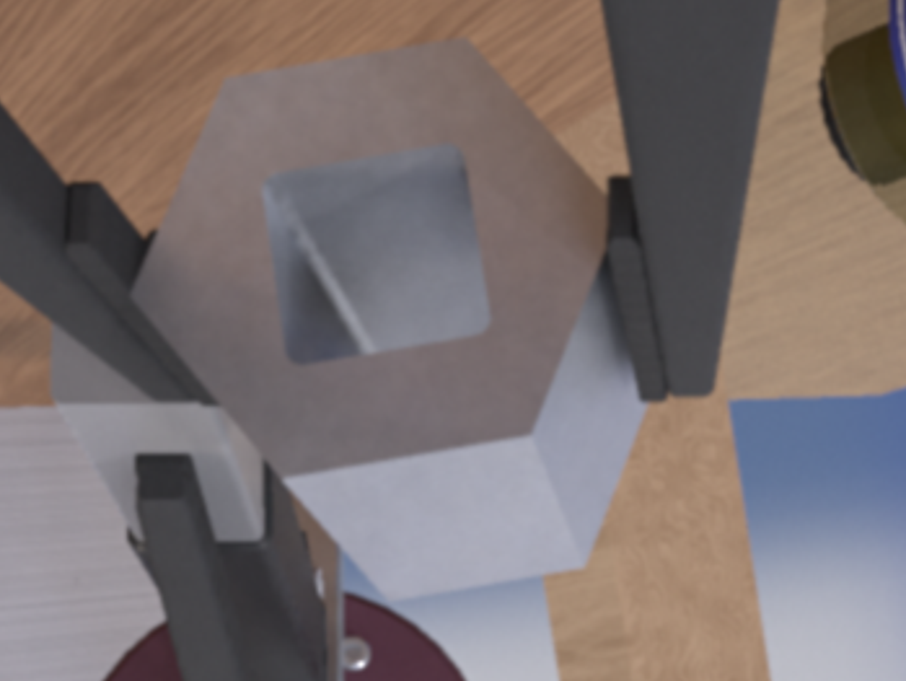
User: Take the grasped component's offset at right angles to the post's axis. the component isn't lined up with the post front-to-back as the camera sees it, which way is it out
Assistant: forward, toward the camera
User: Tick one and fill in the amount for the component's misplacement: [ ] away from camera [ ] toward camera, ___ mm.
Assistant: Toward camera, 15 mm
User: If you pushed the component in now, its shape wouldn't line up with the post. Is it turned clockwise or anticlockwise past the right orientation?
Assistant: It's turned anticlockwise past it.
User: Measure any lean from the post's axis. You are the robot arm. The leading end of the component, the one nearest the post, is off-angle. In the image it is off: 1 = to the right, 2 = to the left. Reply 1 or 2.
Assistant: 1
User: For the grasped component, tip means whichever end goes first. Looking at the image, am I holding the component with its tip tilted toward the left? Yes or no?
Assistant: No
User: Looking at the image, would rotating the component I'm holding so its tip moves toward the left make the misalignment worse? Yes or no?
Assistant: No
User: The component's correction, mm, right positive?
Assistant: -24 mm
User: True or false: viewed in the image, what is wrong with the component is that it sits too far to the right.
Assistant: True
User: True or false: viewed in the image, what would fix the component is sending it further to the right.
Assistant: False
